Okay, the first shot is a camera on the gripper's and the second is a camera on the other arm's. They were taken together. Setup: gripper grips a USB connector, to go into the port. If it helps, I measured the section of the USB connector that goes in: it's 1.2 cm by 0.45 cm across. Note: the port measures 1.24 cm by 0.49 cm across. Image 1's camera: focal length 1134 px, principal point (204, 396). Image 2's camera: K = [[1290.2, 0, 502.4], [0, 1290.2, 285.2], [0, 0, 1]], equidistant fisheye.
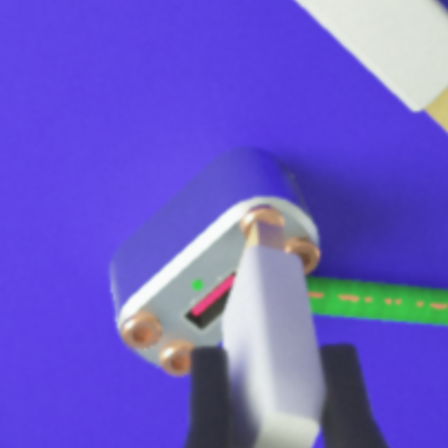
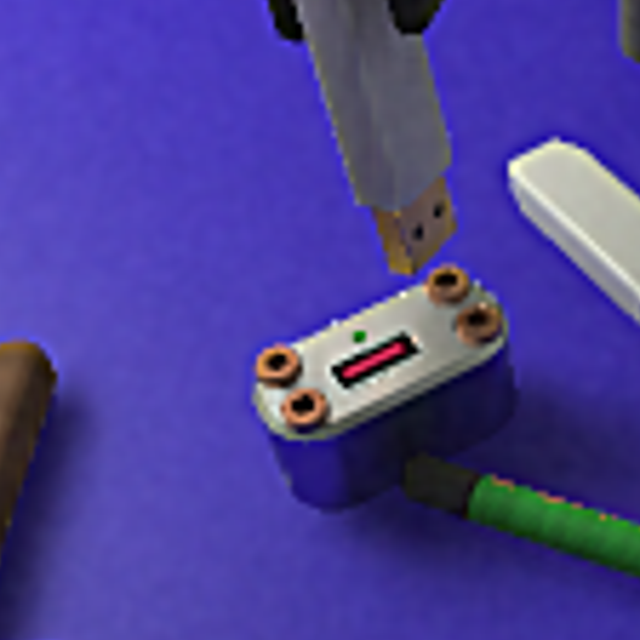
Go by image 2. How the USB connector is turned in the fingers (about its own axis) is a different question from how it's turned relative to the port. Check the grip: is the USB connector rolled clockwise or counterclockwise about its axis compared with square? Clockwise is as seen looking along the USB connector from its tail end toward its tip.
Clockwise

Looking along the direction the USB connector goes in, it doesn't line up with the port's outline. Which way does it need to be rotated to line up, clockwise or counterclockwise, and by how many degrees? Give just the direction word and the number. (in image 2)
clockwise 30

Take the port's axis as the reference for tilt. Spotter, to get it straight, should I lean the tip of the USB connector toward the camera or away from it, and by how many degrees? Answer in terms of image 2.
Away from the camera, 10°

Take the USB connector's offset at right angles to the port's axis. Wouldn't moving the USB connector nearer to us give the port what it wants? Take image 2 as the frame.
Yes

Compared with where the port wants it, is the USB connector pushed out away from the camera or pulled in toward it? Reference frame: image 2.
Pushed out

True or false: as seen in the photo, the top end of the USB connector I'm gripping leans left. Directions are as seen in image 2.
True

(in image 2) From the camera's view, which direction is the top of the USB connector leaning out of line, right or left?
Left

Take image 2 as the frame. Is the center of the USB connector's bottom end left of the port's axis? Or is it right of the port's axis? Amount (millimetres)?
10 mm right

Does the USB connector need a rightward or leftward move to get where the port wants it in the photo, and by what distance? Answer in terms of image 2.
Leftward, 10 mm
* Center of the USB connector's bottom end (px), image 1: (257, 256)
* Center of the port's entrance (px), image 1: (218, 301)
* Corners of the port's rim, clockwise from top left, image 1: (182, 316), (235, 270), (254, 286), (201, 330)
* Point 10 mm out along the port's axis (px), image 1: (227, 335)
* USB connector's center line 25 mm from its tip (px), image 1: (266, 333)
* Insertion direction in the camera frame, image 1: [-0.15, -0.64, 0.76]
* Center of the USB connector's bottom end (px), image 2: (424, 250)
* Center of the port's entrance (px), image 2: (375, 360)
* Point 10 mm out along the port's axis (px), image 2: (363, 314)
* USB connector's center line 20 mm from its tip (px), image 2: (392, 134)
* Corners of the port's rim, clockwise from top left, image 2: (329, 368), (405, 331), (420, 352), (344, 390)
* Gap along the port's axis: 9 mm
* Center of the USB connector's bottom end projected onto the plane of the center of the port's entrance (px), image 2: (432, 291)
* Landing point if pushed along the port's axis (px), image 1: (247, 226)

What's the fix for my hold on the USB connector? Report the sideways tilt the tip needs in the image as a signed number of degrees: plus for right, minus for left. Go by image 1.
-6°

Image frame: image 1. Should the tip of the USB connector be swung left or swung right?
It should be swung left.
